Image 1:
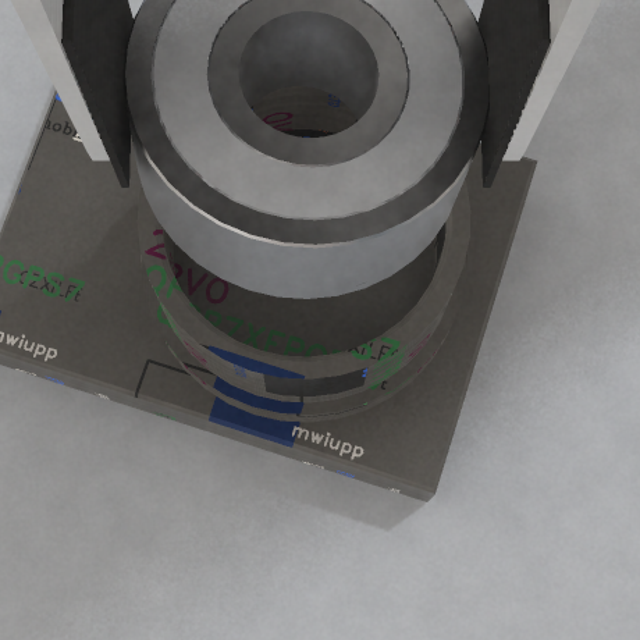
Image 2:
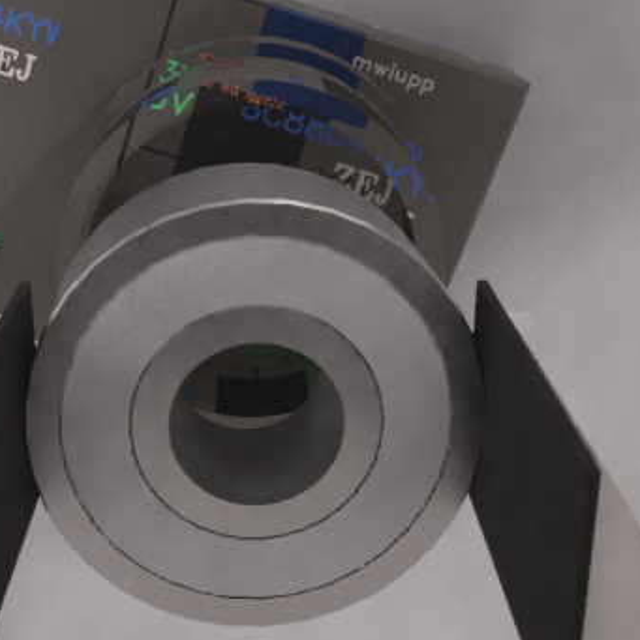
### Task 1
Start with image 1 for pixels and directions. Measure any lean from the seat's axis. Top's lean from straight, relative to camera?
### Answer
3.4° away from the camera.
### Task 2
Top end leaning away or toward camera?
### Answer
away
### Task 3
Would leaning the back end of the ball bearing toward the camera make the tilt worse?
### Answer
No
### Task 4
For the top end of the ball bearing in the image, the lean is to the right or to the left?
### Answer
right
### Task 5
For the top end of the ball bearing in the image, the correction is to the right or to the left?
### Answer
left
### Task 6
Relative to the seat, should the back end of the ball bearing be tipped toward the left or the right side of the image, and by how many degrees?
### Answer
Toward the left side, 3.2 degrees
